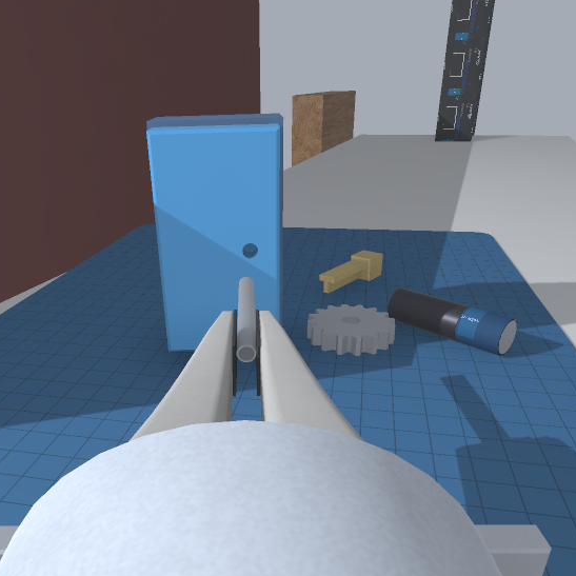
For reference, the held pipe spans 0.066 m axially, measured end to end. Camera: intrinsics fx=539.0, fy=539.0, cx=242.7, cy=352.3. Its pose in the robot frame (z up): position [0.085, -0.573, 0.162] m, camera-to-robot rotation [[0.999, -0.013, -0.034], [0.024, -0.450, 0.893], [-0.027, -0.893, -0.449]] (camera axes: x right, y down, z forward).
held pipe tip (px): (246, 283)
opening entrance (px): (250, 250)
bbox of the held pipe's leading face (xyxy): [238, 276, 253, 290]
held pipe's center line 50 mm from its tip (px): (246, 333)
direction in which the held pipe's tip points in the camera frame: [0.00, -0.45, 0.89]
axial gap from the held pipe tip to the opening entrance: 41 mm
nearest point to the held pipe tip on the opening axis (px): (250, 278)
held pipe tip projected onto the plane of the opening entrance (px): (246, 255)
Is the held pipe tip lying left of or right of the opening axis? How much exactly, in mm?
left, 2 mm
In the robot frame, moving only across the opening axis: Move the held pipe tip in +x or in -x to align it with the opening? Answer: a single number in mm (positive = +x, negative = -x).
+2
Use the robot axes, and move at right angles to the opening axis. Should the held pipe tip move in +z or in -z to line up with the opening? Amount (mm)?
+z, 2 mm
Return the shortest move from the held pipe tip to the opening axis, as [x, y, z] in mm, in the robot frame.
[2.0, 0.0, 2.4]
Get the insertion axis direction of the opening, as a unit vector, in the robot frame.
[-0.02, 1.00, 0.00]
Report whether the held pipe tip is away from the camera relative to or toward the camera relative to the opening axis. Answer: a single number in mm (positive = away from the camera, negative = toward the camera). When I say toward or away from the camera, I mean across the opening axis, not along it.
+2
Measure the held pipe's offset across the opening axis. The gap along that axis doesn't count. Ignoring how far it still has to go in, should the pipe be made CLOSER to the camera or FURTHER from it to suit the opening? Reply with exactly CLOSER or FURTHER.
CLOSER
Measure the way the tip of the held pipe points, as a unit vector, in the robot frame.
[-0.02, 1.00, 0.00]
